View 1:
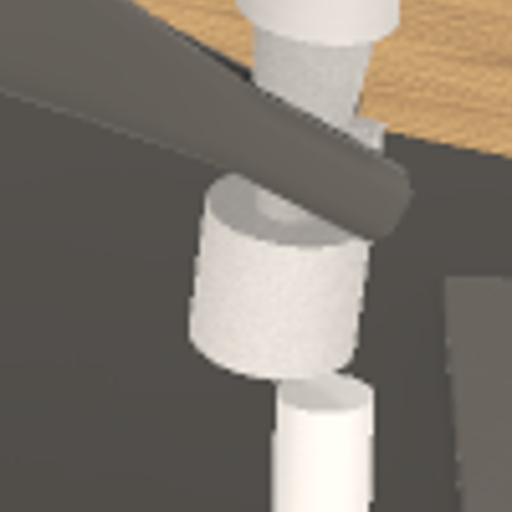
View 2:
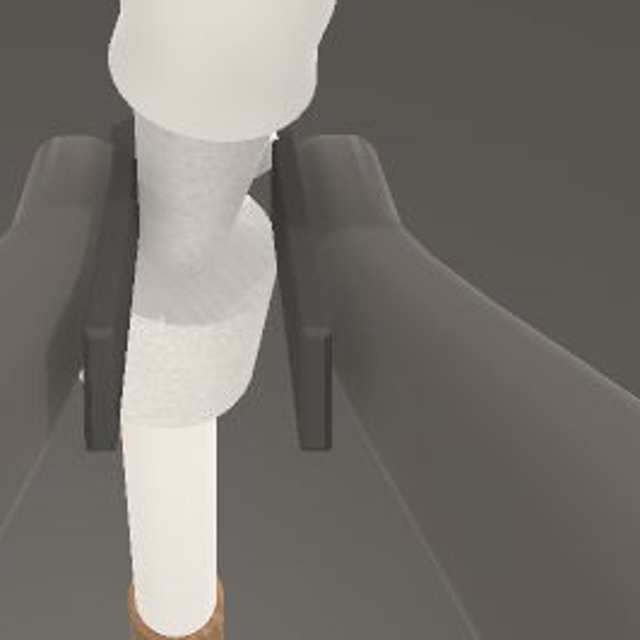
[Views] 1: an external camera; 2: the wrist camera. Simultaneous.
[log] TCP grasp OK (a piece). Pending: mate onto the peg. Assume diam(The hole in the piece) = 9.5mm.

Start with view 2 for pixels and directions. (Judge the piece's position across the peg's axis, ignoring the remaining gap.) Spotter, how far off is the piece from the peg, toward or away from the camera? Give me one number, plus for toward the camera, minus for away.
+5.6 mm

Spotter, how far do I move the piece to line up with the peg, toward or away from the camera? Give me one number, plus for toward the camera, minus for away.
-5.6 mm

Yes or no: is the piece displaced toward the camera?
Yes

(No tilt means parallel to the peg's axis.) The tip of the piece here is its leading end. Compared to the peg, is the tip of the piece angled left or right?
Left.

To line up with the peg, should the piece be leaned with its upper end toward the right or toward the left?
Its upper end should be leaned toward the left.

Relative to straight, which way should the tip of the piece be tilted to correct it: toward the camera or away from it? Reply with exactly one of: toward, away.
away

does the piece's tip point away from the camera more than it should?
no
